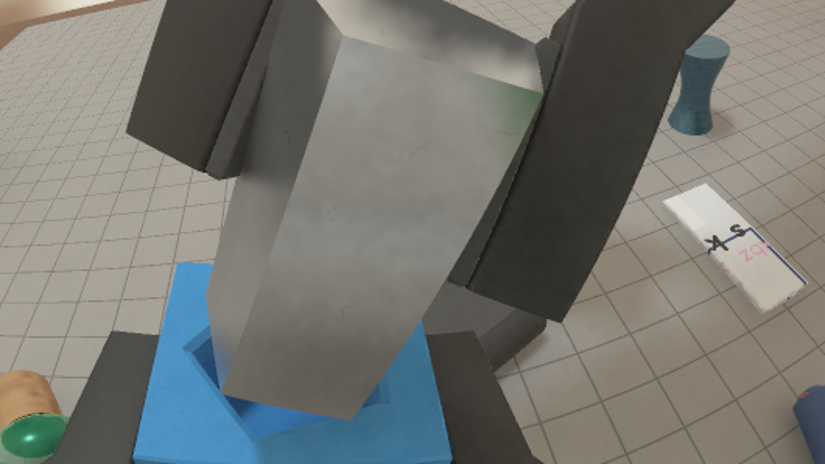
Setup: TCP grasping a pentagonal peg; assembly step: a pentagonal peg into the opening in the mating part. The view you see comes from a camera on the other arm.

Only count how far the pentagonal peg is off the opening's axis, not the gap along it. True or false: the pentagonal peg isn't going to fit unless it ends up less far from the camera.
False
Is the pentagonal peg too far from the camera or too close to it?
Too close to the camera, by 5.7 mm.
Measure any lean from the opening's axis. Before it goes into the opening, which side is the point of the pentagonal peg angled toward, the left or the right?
It's angled toward the left.
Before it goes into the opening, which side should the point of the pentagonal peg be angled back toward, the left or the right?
It should be angled back toward the right.
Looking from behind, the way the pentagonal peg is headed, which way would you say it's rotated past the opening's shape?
Clockwise.
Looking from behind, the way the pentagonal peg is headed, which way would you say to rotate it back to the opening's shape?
Counterclockwise.
